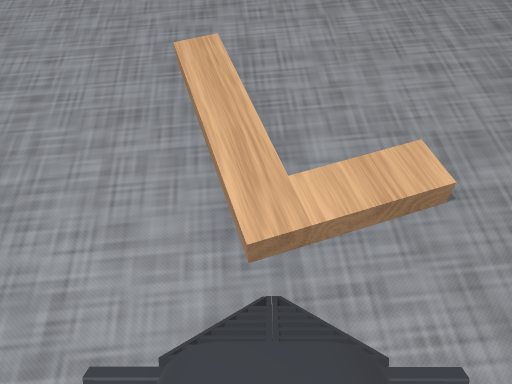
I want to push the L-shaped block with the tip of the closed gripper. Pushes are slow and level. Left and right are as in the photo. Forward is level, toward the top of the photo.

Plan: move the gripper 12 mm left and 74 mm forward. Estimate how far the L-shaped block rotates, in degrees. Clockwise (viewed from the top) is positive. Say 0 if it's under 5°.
13
